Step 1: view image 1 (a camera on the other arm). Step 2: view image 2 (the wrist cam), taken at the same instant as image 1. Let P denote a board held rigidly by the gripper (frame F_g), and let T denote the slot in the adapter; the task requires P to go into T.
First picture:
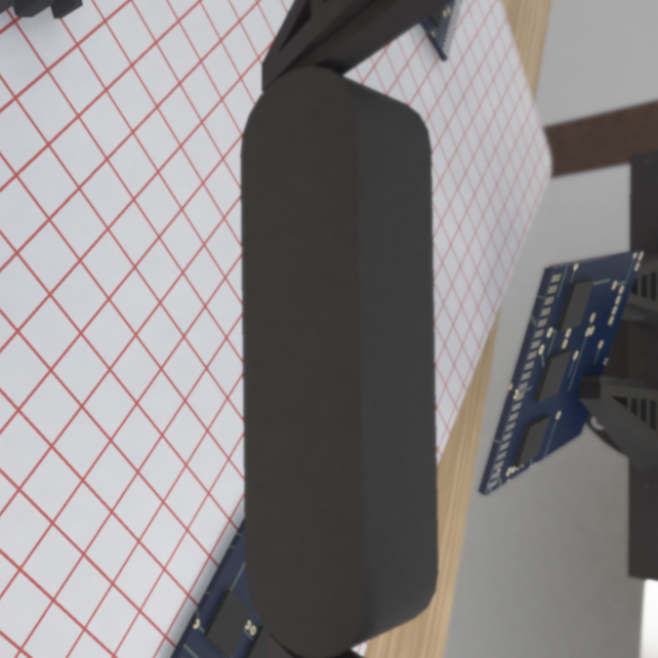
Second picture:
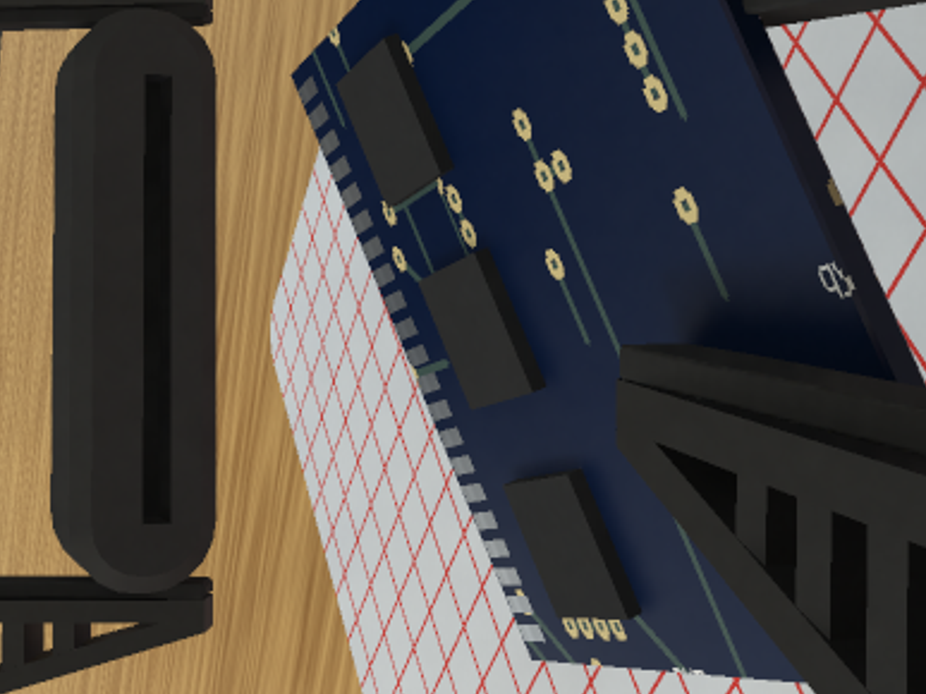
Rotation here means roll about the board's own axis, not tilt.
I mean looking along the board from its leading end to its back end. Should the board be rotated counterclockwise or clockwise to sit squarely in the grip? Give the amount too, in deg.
Counterclockwise, 20.2°

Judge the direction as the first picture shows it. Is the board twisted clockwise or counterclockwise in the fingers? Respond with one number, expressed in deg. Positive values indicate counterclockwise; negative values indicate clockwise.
-20.2

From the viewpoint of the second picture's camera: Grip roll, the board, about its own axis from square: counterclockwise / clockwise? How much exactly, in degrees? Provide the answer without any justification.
Counterclockwise, 20.2°
